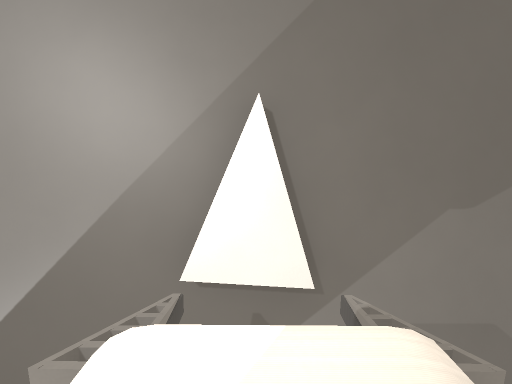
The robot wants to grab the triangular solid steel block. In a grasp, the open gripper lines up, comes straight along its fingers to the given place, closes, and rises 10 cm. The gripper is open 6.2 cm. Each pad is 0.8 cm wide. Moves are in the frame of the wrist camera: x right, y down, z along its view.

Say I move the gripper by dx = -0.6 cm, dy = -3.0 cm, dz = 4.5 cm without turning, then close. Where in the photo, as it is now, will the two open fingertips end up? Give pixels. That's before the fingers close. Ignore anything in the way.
(194, 215) and (303, 217)

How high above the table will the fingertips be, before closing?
0.9 cm

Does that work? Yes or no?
Yes
